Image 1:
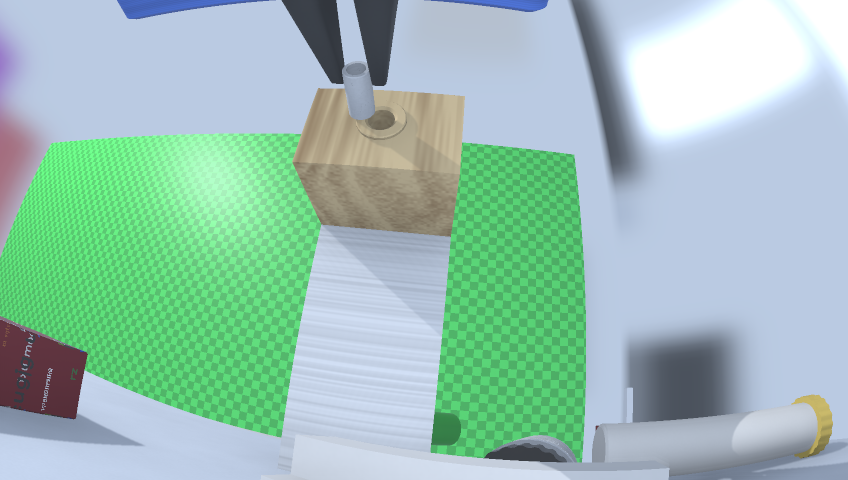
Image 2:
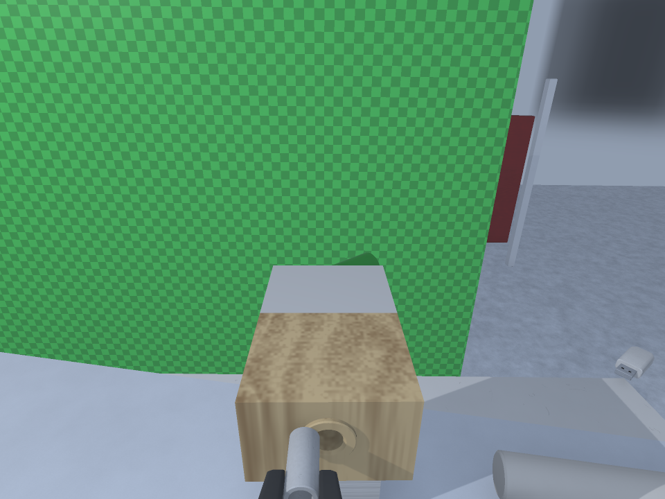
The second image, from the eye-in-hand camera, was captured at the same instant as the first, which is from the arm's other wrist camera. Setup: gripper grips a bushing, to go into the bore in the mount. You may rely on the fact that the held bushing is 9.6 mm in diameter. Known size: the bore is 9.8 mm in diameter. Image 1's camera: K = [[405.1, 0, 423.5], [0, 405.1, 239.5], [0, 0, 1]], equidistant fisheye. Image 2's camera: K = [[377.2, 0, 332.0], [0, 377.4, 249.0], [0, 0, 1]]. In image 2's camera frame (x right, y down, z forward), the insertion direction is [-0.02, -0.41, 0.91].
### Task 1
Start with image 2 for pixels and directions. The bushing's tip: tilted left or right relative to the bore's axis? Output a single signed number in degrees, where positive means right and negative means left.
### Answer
+0.1
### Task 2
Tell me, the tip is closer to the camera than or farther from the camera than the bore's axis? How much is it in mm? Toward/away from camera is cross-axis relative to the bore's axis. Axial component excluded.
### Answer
Closer, 2 mm
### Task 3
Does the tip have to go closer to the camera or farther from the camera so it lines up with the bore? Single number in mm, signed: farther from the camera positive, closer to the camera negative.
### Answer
+2
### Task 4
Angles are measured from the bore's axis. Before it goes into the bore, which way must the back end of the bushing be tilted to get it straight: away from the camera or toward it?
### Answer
The back end must be tilted 3.5° away from the camera.
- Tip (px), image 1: [362, 110]
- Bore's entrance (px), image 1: [381, 117]
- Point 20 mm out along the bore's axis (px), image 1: [376, 76]
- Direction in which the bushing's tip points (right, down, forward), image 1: [-0.01, 0.47, 0.88]
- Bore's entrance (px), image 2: [328, 442]
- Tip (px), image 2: [304, 438]
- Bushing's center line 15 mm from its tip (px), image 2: [301, 483]
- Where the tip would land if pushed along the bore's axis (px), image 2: [304, 437]
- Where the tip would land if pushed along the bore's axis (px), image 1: [362, 111]
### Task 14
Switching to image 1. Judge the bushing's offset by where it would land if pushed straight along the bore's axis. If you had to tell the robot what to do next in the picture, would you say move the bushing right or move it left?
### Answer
I'd say move it right.
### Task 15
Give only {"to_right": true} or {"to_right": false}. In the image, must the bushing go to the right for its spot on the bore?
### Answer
{"to_right": true}
